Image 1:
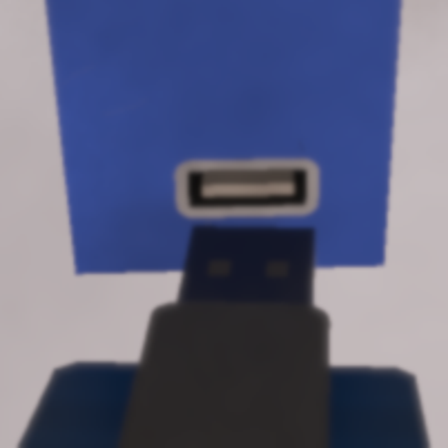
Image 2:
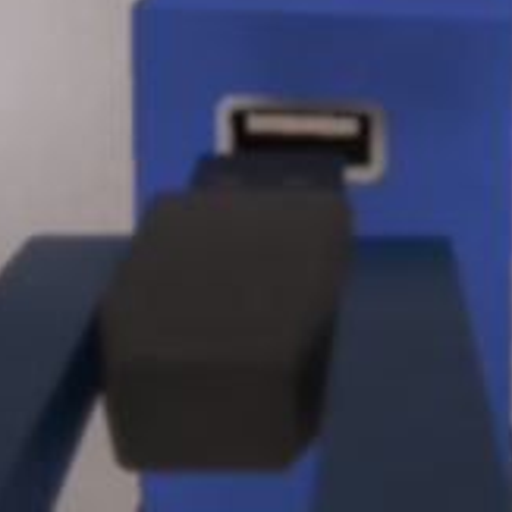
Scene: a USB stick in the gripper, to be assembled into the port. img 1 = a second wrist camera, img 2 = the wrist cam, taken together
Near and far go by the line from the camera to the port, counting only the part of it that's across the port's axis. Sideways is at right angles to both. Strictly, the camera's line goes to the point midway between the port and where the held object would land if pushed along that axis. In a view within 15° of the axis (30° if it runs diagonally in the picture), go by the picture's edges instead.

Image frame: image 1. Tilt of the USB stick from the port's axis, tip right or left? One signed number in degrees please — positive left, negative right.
-4

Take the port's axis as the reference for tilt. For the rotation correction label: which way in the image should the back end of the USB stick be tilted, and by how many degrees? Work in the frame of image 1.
Right, 4°

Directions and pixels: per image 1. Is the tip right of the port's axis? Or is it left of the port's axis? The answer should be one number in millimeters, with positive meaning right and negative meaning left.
+0.9

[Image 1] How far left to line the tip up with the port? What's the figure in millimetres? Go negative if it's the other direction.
+0.9

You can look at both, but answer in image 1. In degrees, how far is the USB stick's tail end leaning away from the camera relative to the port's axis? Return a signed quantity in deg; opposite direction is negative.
0

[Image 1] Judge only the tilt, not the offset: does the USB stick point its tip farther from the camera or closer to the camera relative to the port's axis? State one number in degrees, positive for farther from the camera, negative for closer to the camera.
0
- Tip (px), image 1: (254, 242)
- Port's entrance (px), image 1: (247, 188)
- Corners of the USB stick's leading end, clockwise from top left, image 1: (192, 223), (316, 225), (315, 261), (193, 259)
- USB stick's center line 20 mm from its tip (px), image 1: (231, 427)
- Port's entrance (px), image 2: (300, 138)
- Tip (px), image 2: (273, 176)
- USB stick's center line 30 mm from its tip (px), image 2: (207, 404)
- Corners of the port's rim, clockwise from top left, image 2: (230, 107), (371, 113), (371, 168), (230, 162)
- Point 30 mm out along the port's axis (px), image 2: (218, 326)
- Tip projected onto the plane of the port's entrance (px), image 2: (291, 137)
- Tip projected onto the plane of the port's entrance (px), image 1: (255, 188)

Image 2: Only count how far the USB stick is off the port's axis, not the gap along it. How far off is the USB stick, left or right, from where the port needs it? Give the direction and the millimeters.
0.8 mm left

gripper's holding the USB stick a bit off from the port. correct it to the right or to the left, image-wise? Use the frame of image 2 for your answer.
to the right
